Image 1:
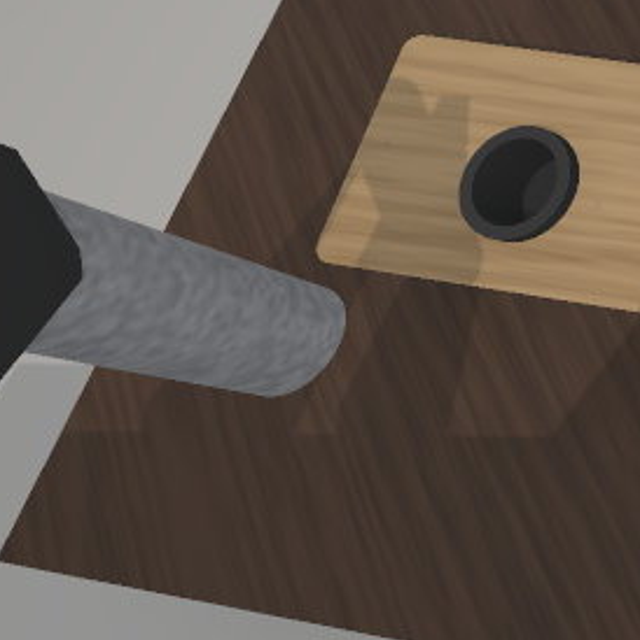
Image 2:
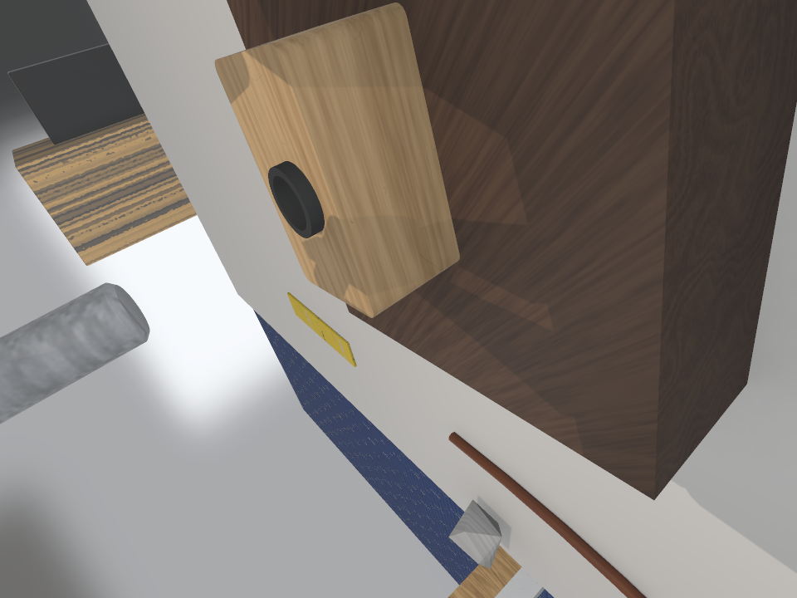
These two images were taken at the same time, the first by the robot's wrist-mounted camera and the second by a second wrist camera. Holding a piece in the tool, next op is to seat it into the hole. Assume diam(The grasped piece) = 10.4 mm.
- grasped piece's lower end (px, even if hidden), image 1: (300, 341)
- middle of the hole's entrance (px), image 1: (514, 181)
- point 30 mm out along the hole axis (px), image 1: (397, 143)
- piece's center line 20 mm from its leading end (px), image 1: (145, 300)
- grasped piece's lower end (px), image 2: (132, 309)
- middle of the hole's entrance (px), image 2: (289, 203)
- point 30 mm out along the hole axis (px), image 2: (158, 269)
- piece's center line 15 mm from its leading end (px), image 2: (32, 363)
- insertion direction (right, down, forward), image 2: [0.76, -0.50, 0.40]
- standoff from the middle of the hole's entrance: 37 mm
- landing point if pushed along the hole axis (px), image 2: (332, 205)
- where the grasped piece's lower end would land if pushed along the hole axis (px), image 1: (480, 339)

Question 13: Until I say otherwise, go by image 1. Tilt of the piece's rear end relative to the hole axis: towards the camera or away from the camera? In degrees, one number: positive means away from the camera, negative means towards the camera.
+4

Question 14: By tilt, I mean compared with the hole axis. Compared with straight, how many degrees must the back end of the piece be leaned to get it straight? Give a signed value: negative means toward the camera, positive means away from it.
-4°

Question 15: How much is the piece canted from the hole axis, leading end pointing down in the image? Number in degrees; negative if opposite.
+9

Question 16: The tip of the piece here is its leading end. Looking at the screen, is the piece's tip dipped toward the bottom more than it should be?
Yes

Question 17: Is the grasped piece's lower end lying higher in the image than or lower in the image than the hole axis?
lower

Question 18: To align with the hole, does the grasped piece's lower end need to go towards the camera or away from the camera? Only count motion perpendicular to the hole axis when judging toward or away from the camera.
away

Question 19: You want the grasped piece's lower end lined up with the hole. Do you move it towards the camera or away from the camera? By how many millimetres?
away, 3 mm

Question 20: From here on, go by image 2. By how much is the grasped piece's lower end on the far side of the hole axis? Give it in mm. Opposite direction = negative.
-21

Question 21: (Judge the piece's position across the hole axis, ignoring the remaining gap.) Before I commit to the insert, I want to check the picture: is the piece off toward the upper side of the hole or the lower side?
It's off toward the lower side in the picture.

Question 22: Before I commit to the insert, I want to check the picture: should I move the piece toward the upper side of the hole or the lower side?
Move it toward the upper side in the picture.
